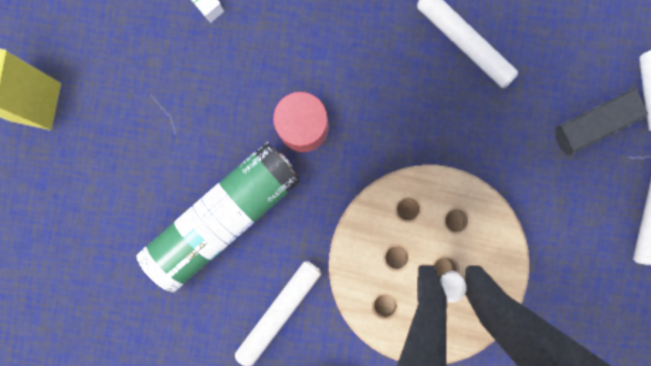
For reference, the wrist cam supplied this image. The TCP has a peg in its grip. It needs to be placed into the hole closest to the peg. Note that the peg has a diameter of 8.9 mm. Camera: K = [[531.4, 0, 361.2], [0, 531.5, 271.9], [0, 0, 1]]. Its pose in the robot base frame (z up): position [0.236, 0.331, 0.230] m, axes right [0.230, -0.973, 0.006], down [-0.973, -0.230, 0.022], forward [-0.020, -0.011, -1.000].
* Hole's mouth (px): (445, 269)
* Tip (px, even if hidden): (451, 282)
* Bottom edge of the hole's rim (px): (445, 280)
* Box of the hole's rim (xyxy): [433, 257, 457, 280]
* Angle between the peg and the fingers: 20°
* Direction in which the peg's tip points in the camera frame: [0.17, -0.02, 0.99]
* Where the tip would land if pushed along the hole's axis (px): (451, 282)
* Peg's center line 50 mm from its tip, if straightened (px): (480, 288)
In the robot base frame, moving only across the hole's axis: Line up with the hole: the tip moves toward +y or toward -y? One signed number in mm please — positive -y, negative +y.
-3.5
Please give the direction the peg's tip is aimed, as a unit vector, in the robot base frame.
[0.04, -0.17, -0.98]
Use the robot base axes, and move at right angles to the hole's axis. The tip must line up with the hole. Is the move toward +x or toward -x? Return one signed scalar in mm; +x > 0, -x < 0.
4.6
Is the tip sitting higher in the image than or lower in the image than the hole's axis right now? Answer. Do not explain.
Lower
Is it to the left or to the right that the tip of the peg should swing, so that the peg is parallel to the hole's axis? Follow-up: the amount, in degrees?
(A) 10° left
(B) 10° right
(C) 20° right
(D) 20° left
A
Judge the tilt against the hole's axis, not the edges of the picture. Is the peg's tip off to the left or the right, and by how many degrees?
The right, 10°
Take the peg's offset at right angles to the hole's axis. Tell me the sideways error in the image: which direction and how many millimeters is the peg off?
Right, 2.3 mm
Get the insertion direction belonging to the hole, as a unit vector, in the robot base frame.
[0.00, 0.00, -1.00]
